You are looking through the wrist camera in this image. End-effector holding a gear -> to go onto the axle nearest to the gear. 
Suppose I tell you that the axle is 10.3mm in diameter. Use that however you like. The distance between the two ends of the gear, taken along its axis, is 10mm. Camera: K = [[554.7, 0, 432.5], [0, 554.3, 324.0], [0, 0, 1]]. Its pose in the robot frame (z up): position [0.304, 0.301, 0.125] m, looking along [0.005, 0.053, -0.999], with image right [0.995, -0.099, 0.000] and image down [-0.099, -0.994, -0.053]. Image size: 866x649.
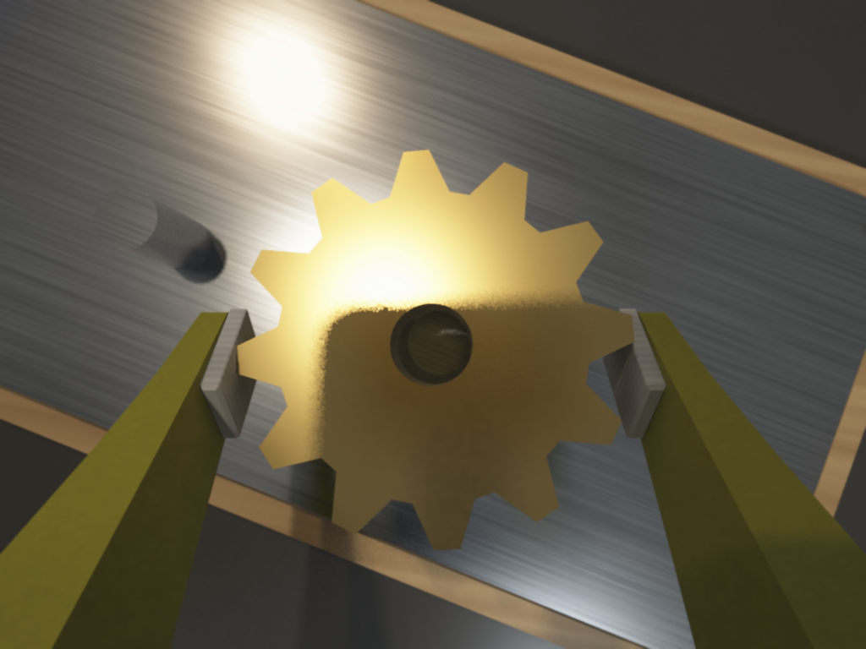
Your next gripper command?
Tilt the gear's upper end 3° right, pivoting on its bottom. Move the gear 0.9 mm right and 0.8 mm up in the image. Then slide it straight on.
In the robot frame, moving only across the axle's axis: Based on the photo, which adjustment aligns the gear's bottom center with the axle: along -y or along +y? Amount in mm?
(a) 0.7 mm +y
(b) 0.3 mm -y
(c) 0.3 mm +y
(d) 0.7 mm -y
a
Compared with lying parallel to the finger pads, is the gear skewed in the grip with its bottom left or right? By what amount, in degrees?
right, 3°
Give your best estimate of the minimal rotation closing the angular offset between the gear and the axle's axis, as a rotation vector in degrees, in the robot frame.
[2, 2, 0]
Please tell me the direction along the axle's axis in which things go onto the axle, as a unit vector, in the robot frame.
[0.00, 0.00, -1.00]
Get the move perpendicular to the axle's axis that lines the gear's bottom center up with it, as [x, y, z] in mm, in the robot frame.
[1.0, 0.7, 0.0]
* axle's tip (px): (440,342)
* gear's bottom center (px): (434,347)
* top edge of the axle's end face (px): (440,310)
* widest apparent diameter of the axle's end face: 64 px
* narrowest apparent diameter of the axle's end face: 64 px
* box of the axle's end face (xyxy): [407, 310, 472, 374]
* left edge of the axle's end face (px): (407,342)
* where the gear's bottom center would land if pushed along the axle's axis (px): (434,347)
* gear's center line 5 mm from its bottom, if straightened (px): (434,346)
